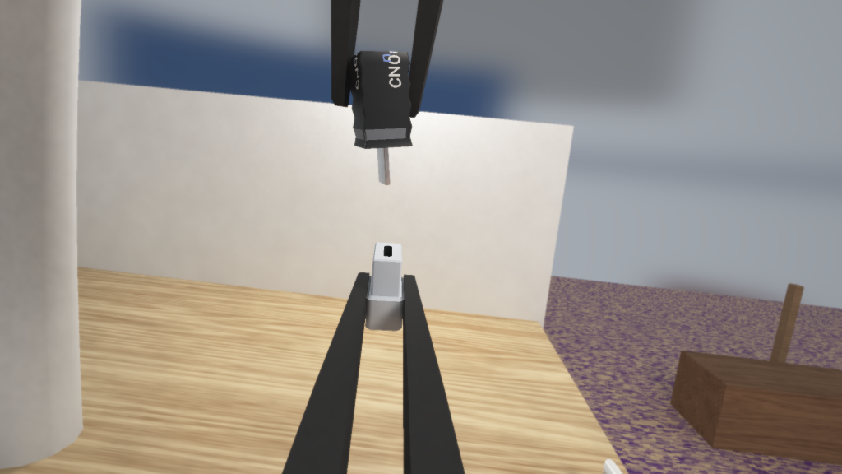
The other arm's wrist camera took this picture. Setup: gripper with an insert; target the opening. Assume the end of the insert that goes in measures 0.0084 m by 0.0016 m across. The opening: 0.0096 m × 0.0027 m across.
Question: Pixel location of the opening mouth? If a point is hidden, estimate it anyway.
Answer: (388,250)
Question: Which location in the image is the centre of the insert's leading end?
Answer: (384,183)
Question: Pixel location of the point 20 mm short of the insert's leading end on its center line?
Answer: (380,115)
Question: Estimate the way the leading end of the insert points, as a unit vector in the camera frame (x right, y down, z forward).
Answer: [0.03, 0.96, 0.28]
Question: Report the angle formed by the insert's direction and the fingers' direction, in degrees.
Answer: 10°
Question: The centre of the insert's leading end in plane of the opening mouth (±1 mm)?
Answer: no
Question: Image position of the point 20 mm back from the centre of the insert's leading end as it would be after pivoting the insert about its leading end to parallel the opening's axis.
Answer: (387,115)
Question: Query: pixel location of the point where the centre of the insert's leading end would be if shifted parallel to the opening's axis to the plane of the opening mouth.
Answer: (381,248)
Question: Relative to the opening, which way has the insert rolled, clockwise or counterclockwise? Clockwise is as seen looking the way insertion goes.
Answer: counterclockwise
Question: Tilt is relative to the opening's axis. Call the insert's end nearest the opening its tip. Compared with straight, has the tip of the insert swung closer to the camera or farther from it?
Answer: closer
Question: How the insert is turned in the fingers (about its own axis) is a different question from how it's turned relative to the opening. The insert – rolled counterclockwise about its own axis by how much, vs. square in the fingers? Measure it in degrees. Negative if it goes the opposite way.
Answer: 23
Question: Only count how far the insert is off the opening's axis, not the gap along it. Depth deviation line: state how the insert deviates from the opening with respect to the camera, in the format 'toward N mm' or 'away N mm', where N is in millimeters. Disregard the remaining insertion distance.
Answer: away 1.6 mm
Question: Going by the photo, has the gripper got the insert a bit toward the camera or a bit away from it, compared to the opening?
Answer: A bit away from the camera, 1.6 mm.
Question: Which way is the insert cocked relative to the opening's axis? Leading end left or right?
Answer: right
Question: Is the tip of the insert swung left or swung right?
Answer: It's swung right.
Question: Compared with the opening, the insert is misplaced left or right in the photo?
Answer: Left
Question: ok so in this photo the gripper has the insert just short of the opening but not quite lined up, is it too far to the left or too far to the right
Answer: too far to the left
